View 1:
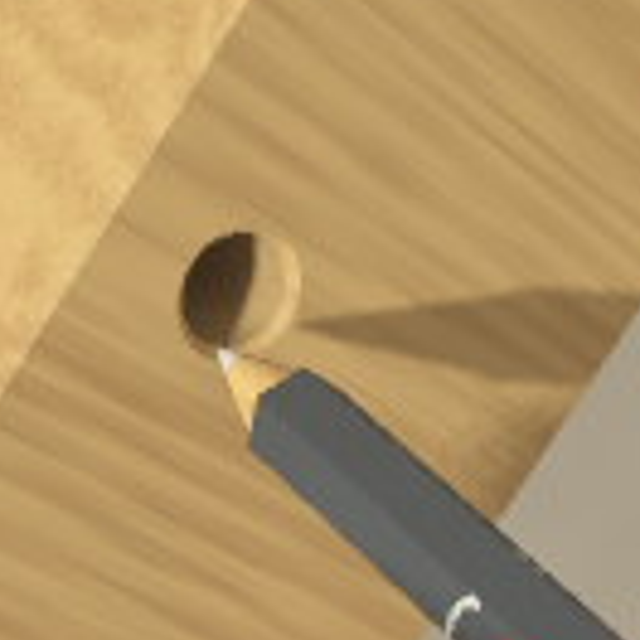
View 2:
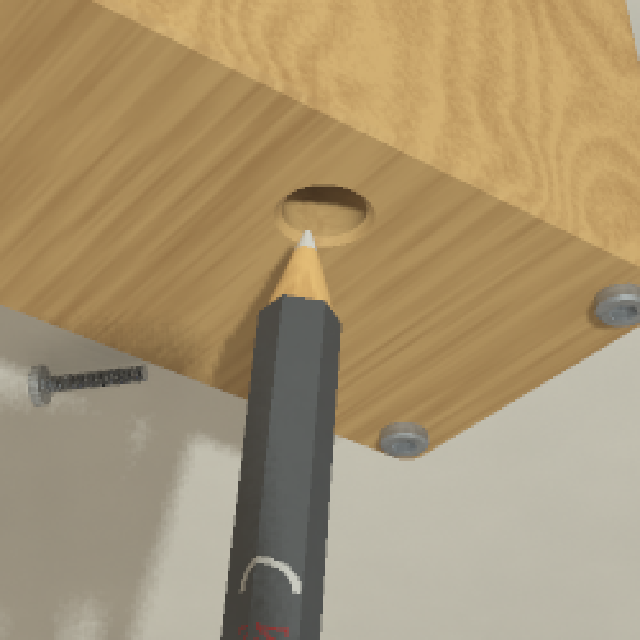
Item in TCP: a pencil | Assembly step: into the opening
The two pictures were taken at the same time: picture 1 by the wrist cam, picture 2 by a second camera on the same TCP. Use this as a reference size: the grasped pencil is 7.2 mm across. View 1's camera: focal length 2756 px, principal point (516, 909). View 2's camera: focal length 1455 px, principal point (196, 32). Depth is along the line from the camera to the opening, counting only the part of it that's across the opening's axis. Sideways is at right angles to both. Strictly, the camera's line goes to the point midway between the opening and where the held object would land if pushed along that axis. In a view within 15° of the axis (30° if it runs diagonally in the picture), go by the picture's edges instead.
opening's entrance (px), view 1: (239, 294)
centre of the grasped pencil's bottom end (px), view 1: (223, 353)
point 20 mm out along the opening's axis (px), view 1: (403, 414)
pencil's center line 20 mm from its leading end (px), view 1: (387, 503)
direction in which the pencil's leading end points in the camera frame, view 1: [-0.56, -0.58, 0.59]
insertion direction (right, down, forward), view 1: [-0.57, -0.51, 0.64]
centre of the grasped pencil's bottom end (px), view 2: (307, 232)
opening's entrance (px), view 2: (324, 216)
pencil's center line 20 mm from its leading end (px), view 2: (289, 435)
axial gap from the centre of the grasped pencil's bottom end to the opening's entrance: 4.8 mm
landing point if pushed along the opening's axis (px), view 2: (307, 190)
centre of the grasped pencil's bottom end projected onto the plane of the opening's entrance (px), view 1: (187, 325)
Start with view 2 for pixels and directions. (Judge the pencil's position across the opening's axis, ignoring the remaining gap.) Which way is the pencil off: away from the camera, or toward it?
toward
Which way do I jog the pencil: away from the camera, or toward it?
away
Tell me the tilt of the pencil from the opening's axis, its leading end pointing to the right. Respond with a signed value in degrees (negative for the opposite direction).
4.5
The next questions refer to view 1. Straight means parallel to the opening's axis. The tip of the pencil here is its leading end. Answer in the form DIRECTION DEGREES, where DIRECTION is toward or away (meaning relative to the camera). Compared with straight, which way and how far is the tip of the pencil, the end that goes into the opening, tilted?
toward 3.0
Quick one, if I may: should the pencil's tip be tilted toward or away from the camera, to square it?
Away
